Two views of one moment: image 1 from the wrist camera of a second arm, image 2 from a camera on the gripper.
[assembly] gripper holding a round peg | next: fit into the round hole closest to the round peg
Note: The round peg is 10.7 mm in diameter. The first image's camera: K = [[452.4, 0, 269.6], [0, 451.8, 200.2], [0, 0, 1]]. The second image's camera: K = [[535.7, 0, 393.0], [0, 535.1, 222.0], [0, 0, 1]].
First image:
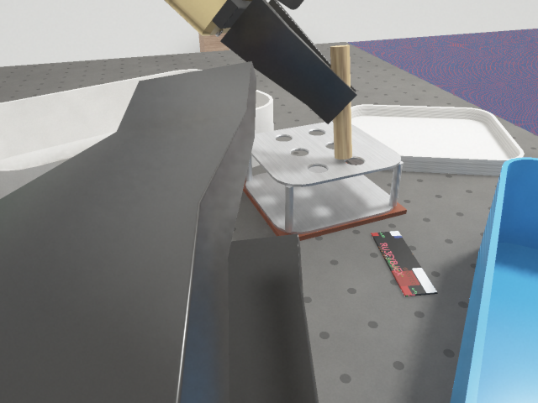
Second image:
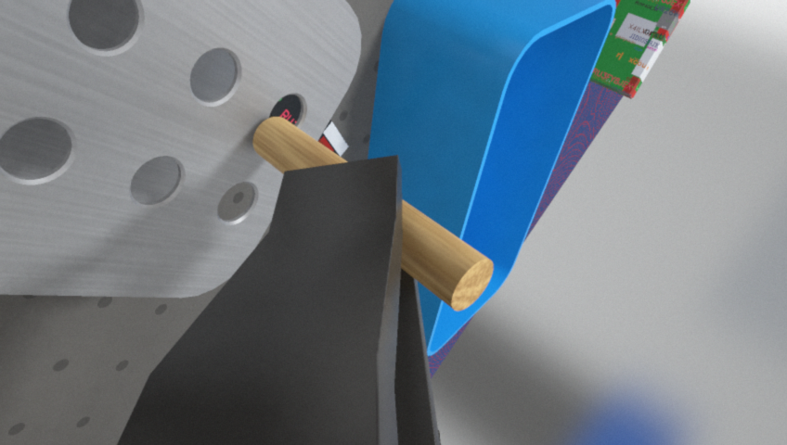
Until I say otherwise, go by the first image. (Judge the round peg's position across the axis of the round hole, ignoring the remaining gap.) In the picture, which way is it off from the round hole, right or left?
left
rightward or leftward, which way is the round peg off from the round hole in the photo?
leftward
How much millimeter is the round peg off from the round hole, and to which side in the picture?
7 mm to the left
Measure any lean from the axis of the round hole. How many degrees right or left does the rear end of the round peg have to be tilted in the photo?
6° right.
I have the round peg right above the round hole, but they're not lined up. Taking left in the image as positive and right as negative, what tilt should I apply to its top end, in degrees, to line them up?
-6°
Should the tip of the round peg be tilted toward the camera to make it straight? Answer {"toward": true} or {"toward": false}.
{"toward": false}
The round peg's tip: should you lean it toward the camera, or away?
away
